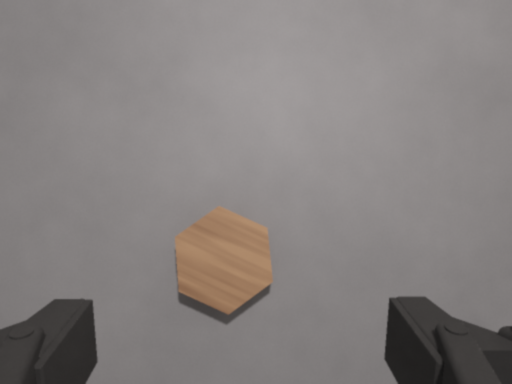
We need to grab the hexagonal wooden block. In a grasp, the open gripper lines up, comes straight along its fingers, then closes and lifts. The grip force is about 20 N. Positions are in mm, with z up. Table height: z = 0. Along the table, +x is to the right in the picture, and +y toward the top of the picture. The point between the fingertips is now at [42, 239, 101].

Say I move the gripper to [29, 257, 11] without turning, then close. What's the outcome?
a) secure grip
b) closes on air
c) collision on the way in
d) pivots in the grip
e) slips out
a

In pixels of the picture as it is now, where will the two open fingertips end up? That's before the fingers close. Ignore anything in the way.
[134, 255] and [294, 255]

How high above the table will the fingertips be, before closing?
11 mm
